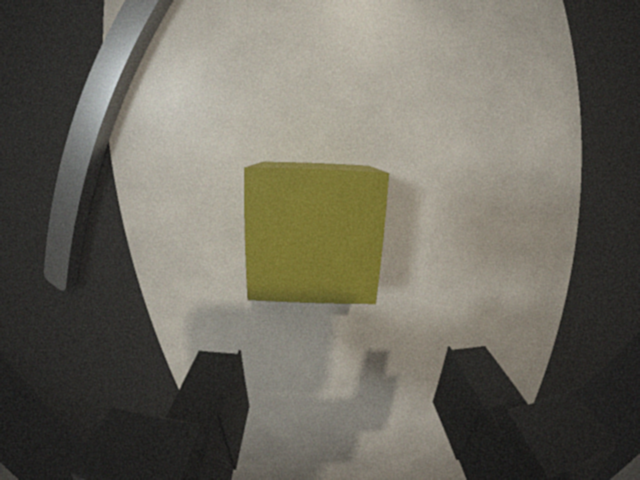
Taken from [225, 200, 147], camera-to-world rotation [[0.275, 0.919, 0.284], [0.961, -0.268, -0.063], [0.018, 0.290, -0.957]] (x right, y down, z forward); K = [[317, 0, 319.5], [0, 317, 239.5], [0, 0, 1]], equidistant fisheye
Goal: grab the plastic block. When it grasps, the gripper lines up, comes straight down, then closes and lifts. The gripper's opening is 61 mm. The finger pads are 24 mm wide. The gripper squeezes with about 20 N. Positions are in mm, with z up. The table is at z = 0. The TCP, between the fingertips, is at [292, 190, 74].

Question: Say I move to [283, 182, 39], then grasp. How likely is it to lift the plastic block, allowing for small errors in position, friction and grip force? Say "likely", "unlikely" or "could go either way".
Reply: could go either way

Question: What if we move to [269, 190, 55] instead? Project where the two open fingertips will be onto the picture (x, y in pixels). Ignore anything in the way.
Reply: [230, 288] and [414, 289]

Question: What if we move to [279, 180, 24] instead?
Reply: [234, 282] and [374, 284]
